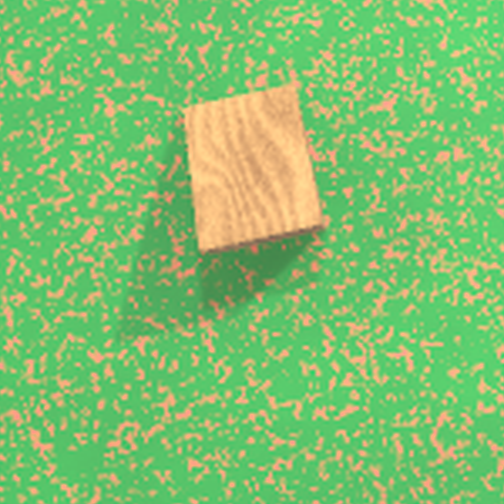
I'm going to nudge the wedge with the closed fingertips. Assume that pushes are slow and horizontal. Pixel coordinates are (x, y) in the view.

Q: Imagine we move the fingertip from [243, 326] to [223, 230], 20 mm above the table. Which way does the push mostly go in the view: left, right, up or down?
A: up

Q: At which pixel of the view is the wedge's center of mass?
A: [255, 185]

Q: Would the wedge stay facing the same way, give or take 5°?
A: No.
